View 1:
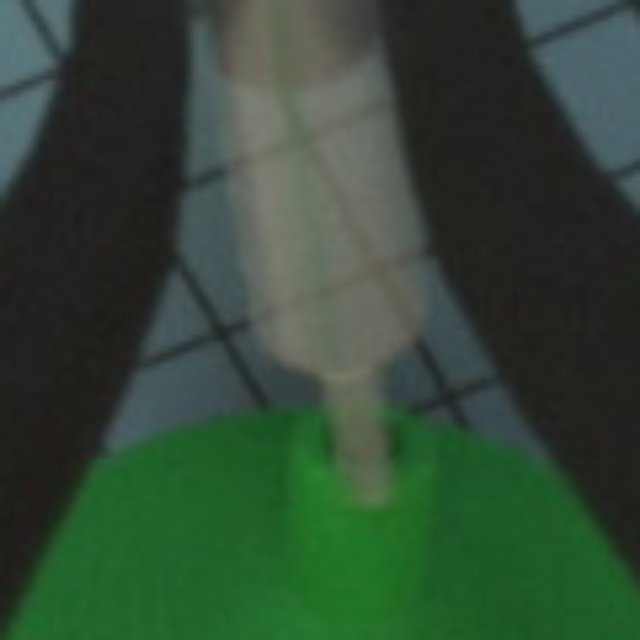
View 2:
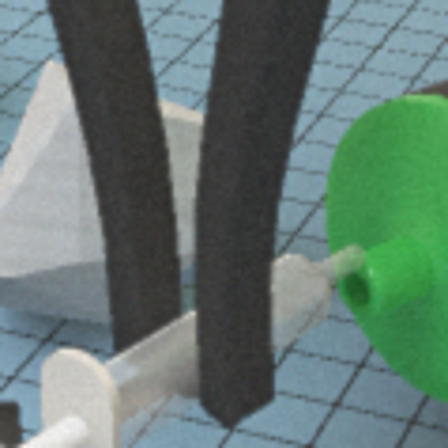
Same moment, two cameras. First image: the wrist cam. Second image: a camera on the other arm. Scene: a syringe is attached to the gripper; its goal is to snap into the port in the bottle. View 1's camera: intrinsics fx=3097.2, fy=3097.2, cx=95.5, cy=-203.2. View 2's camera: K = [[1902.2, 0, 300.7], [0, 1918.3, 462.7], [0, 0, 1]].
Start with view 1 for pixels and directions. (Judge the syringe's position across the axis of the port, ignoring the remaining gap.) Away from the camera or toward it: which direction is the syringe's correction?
Away from the camera.

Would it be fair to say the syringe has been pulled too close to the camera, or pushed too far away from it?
pulled

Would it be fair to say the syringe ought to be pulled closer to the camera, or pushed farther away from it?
pushed

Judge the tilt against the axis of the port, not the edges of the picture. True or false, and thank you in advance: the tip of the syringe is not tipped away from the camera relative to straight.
False

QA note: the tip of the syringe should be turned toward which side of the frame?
Left

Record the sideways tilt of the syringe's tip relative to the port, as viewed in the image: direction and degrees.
Right, 11°
